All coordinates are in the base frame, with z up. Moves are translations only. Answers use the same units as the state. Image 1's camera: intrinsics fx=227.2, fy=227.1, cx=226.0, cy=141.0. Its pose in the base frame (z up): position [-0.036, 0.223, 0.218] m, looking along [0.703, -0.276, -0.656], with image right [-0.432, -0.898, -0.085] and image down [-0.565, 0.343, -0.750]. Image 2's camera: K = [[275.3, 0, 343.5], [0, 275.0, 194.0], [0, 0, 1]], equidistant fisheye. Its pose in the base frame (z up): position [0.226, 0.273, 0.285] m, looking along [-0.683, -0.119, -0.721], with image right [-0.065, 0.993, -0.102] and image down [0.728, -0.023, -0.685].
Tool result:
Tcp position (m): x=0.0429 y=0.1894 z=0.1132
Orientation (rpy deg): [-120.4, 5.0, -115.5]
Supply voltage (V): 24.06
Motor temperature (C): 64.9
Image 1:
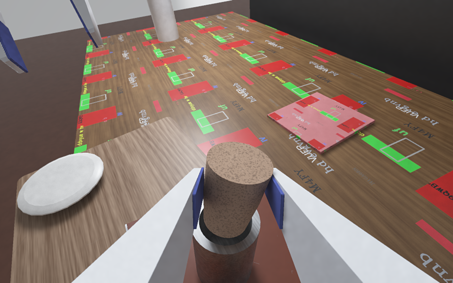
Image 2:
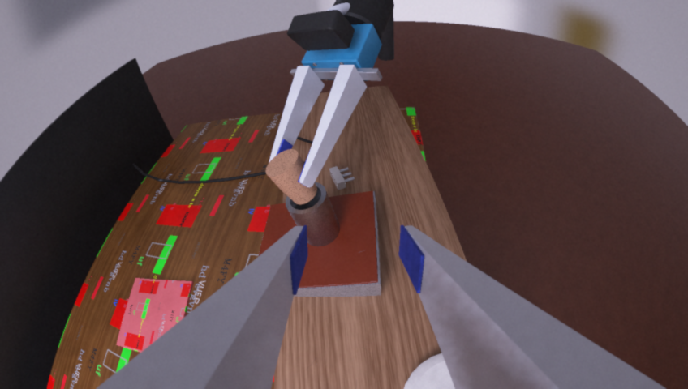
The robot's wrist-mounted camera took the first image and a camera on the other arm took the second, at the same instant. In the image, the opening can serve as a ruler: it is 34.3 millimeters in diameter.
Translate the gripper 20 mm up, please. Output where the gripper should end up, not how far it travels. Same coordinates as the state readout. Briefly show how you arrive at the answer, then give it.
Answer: Now at x=0.0429 y=0.1894 z=0.1132
Move by x=0.0000 y=0.0000 z=0.0200
x: 0.0429 + 0.0000 = 0.0429
y: 0.1894 + 0.0000 = 0.1894
z: 0.1132 + 0.0200 = 0.1332
=> x=0.0429 y=0.1894 z=0.1332
